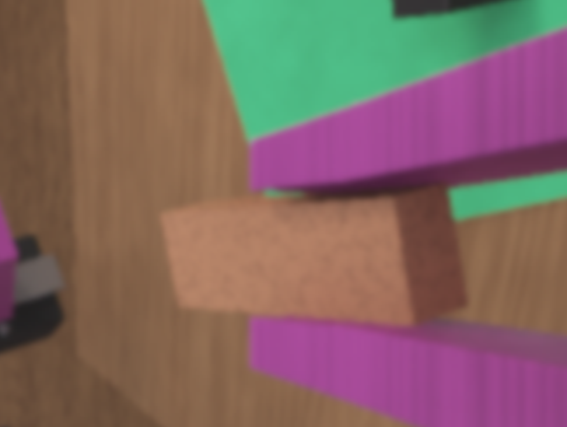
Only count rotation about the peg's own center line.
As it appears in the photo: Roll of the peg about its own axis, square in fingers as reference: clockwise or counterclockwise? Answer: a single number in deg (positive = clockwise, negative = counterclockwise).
-13
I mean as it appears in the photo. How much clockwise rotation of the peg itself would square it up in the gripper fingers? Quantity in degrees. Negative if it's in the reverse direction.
13
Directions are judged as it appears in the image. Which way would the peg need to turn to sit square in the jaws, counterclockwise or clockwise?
clockwise
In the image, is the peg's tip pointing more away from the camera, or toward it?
away
